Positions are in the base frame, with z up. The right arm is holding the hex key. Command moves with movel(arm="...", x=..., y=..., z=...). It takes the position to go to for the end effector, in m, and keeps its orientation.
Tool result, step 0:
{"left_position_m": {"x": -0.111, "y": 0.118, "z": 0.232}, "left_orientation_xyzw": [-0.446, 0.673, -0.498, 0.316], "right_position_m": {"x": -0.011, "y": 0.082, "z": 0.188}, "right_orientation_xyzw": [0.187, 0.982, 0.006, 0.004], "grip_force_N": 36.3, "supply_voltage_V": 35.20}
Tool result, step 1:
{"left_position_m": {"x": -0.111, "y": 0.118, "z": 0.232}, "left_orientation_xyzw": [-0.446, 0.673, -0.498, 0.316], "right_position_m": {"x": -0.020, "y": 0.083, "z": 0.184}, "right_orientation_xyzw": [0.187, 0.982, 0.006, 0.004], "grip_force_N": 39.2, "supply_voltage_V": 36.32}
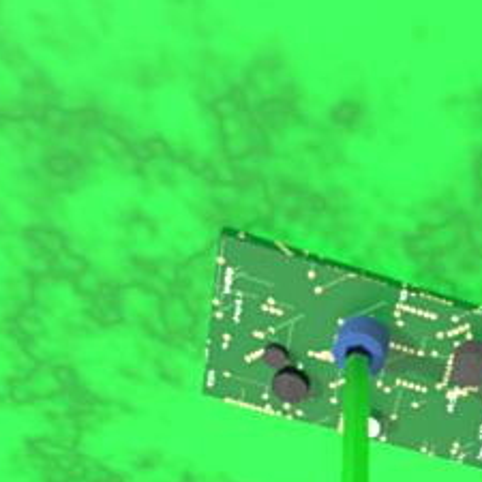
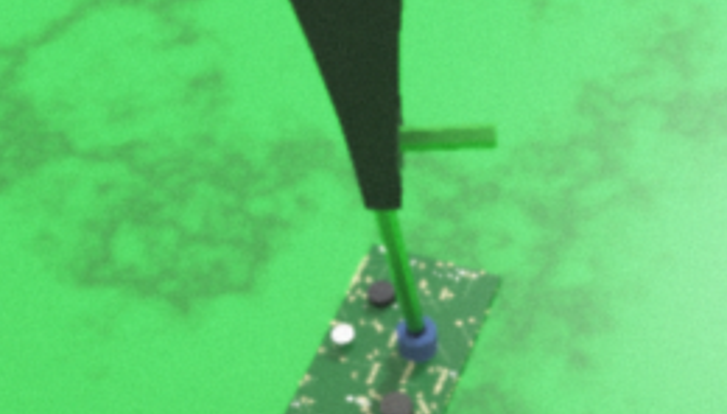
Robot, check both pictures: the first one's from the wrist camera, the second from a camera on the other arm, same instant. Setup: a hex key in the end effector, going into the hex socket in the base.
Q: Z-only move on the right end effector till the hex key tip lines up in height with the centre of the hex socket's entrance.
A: movel(arm="right", x=-0.020, y=0.083, z=0.182)
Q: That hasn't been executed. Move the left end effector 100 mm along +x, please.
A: movel(arm="left", x=-0.011, y=0.118, z=0.232)
